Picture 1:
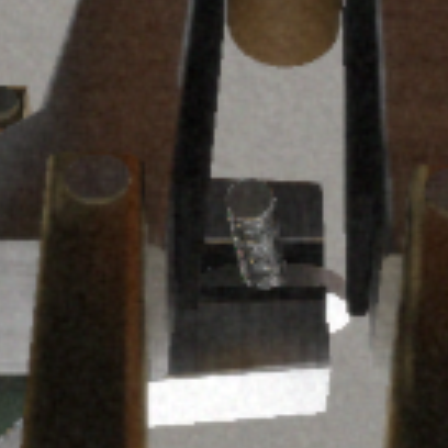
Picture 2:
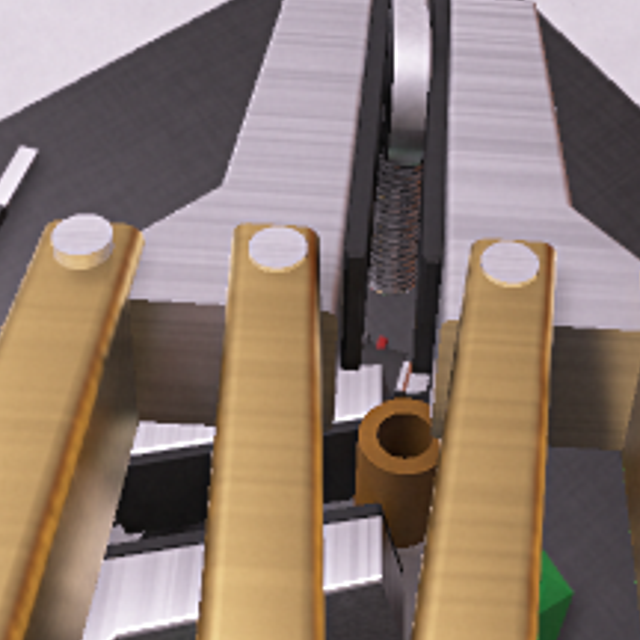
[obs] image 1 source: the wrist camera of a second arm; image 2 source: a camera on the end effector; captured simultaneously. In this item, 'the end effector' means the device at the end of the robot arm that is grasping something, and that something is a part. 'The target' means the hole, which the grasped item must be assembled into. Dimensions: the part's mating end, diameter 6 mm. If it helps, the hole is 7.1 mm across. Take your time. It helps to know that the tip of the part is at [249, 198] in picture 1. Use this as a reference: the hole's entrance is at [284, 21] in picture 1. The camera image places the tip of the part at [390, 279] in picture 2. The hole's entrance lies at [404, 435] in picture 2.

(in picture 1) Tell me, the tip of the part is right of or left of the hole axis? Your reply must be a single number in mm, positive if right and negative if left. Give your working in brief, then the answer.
Tip at [249, 198], hole at [284, 21]
Gap along the axis ≈ 30.1 mm
Pushed straight in, it lands at [252, 45]
Its miss has a component of 31.3 px left
Scale that way ≈ 9.7 px/mm
Offset = 31.3 / 9.7 = 3.2 mm
Answer: -3.2
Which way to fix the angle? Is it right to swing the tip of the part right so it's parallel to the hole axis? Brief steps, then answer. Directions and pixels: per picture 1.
Tip at [249, 198]
20 mm back along its center line: [265, 277]
If it were straight, that would be at [248, 279]
The difference has a component of 17.0 px right
At about 7.82 px/mm, that's 17.0 / 7.82 = 2.2 mm
Its rear end leans asin(2.2 / 20) = 6° that way, so its tip points left
Answer: Yes
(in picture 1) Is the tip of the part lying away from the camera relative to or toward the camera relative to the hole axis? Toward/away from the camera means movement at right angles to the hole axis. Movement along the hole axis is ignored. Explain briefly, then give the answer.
Picture 1: tip at [249, 198], hole at [284, 21]
Picture 2: tip at [390, 279], hole at [404, 435]
Let g be the gap along the axis, d the offset away from picture 1's camera, and s the offset to the right in picture 1
s ≈ -3.2 mm
In picture 1 it looks 21.0 mm out along the axis: 0.61 g - 0.79 d - 0.01 s = 21.0
In picture 2 it looks -3.1 mm across the axis (right is positive): 1.0 d - 0.07 s = -3.1
Solving: g = 30.1 mm, d = -3.3 mm
Answer: Toward
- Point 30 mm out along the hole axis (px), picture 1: [277, 174]
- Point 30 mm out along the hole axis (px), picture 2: [419, 261]
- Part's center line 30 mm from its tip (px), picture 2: [408, 44]
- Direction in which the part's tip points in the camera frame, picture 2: [-0.08, 0.89, 0.45]
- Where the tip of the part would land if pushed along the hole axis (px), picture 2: [378, 455]
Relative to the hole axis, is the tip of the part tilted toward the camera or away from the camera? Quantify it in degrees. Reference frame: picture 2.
Toward, 6 degrees
